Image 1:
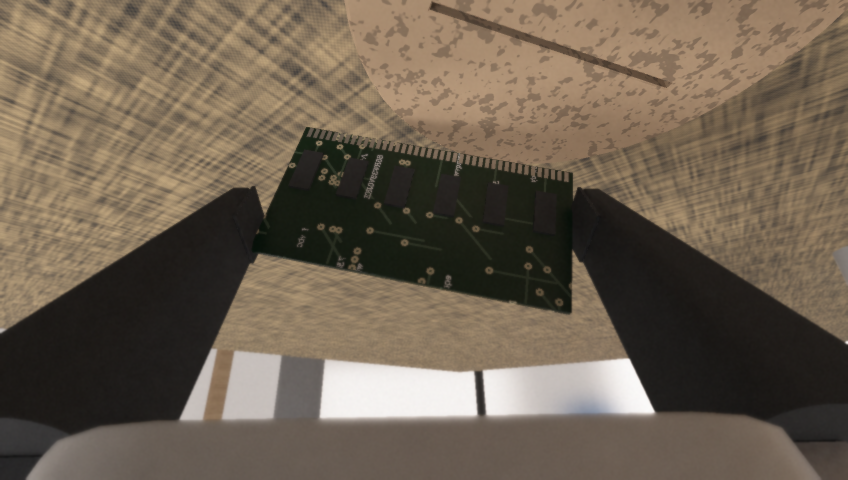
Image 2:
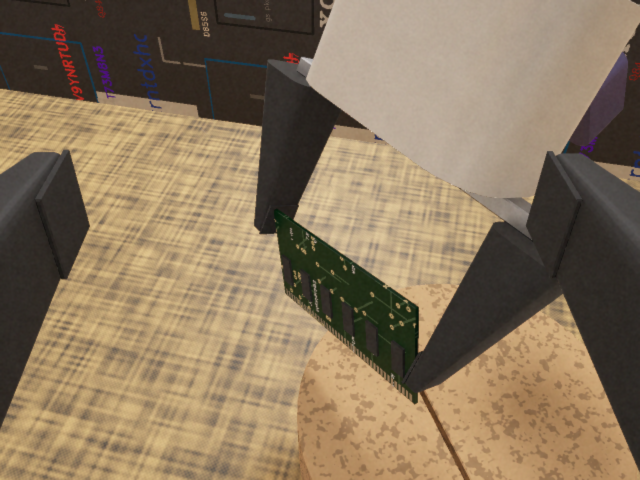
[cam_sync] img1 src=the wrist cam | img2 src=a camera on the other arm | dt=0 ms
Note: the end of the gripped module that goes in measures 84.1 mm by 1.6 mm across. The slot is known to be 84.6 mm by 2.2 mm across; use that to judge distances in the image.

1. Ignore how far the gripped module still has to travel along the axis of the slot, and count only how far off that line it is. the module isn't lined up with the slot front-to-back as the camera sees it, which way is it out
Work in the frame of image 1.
back, away from the camera
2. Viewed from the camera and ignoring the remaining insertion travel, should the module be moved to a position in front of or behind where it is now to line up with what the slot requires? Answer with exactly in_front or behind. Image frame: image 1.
in_front
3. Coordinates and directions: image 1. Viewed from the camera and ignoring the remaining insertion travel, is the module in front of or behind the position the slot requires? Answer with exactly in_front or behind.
behind
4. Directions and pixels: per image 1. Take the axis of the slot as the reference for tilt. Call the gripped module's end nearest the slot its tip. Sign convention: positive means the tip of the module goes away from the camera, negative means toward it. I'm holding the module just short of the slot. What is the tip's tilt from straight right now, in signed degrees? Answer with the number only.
7.0
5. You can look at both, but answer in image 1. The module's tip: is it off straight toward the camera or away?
Away, by 7.0°.
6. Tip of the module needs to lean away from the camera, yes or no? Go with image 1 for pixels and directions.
No
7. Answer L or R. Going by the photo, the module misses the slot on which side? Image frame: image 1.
L
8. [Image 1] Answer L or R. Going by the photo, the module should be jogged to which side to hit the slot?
R
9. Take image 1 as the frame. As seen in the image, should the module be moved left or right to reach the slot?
Right
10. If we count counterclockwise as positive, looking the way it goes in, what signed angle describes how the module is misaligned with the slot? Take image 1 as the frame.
17.6°
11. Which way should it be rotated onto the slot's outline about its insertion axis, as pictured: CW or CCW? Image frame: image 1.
CW
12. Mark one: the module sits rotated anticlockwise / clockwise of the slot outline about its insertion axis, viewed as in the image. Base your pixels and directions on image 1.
anticlockwise
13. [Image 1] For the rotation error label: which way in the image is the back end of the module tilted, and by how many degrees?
Left, 10.7°
